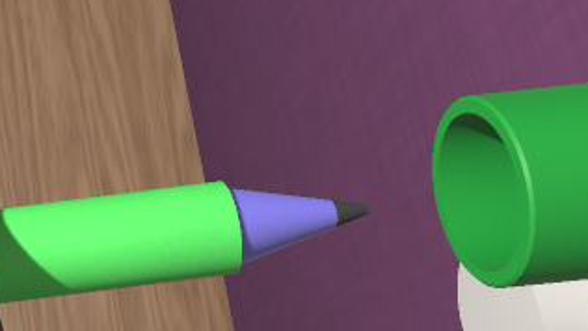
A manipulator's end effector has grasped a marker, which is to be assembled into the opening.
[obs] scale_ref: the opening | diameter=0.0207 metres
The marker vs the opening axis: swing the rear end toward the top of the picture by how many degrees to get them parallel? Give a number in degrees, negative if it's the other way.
1.3

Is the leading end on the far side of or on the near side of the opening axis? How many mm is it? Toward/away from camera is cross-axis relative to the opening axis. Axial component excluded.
Far side, 8 mm

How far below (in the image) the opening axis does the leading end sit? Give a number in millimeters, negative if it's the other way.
1

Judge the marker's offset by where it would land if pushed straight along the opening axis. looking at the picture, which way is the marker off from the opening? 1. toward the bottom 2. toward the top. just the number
1

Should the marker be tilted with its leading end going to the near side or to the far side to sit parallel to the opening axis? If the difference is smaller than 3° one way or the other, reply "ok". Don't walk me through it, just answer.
ok

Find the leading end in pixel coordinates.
[366, 209]

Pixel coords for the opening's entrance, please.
[476, 191]

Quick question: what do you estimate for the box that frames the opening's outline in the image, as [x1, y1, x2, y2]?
[438, 112, 521, 271]

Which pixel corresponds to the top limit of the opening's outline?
[463, 113]

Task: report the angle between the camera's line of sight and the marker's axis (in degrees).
68.0°

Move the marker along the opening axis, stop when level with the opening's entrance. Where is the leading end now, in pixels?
[448, 200]

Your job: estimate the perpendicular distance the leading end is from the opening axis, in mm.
8 mm
